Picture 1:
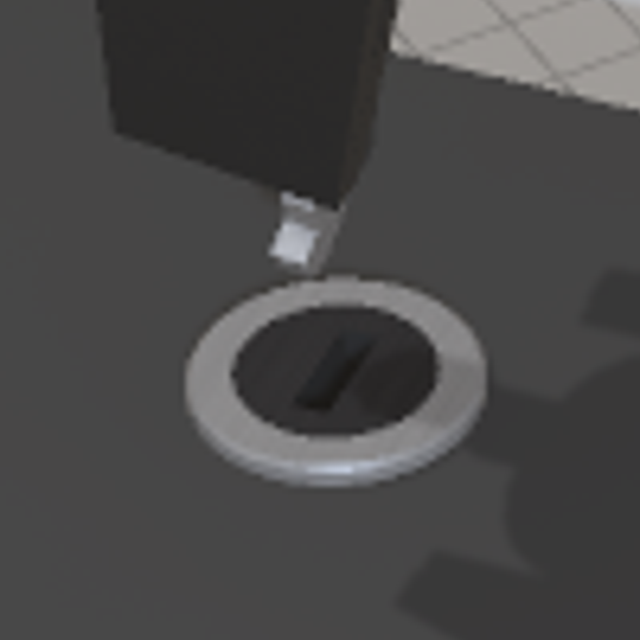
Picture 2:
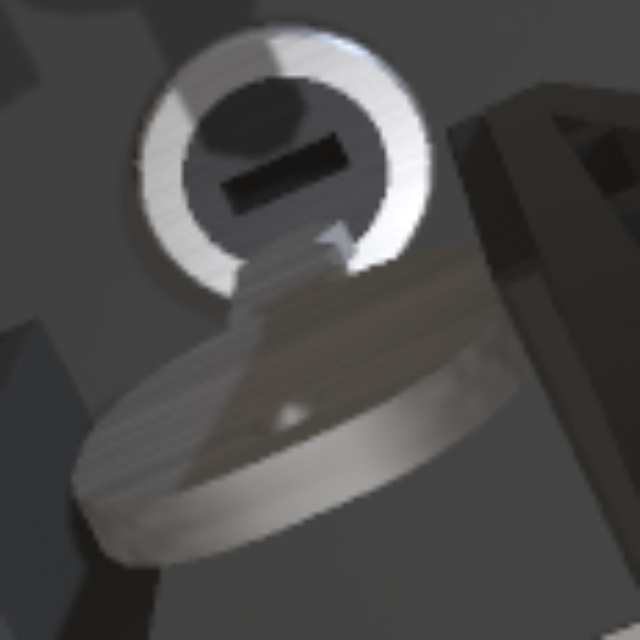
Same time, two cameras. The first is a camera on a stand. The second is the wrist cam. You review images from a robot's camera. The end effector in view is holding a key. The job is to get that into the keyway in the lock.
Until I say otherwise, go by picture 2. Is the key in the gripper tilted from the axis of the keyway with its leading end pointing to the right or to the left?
right
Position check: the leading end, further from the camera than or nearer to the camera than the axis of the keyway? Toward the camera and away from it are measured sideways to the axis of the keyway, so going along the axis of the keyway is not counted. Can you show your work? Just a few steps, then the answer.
Picture 2: leading end at (303, 247), keyway at (285, 174)
Picture 1: leading end at (303, 262), keyway at (335, 370)
Let g be the gap along the axis, d the offset away from picture 2's camera, and s the offset to the right in picture 2
s ≈ 0.6 mm
In picture 2 it looks 5.0 mm out along the axis: 0.35 g + 0.94 d - 0.01 s = 5.0
In picture 1 it looks 7.6 mm out along the axis: 0.77 g + 0.44 d - 0.46 s = 7.6
Solving: g = 9.1 mm, d = 1.9 mm
Answer: further
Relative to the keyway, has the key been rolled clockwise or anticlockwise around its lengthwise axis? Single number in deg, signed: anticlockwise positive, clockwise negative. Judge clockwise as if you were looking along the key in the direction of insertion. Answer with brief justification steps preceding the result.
Across its leading end, its midline runs from (286, 255) to (321, 239)
Matched to the keyway, that would run from (285, 254) to (321, 239)
So it's rolled about 1° anticlockwise
Answer: 1
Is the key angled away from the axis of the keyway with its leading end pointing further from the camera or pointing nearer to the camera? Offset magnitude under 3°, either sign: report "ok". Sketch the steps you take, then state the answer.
If it were straight, the key would be seen about 23° from end-on
It's seen about 15° from end-on
Its back end leans 23 - 15 = 8° nearer to the camera, so its leading end points further from the camera
Answer: further
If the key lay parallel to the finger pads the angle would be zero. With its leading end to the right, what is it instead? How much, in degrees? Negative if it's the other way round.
0
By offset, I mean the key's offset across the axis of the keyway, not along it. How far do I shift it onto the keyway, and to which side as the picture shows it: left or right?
0.6 mm to the left
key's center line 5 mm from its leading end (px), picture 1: (309, 208)
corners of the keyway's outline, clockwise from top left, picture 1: (343, 327), (380, 337), (328, 414), (290, 404)
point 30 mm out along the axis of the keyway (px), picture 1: (316, 23)
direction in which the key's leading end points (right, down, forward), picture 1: [-0.09, 0.64, 0.77]
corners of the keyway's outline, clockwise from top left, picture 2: (218, 183), (335, 131), (352, 166), (236, 217)
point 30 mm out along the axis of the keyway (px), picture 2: (307, 357)
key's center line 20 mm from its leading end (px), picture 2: (302, 335)
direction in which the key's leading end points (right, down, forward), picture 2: [0.05, -0.23, 0.97]
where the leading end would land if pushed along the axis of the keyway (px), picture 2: (297, 198)
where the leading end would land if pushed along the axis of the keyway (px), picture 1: (310, 364)
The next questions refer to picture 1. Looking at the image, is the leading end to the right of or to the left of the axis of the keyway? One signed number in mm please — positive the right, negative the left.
-1.8
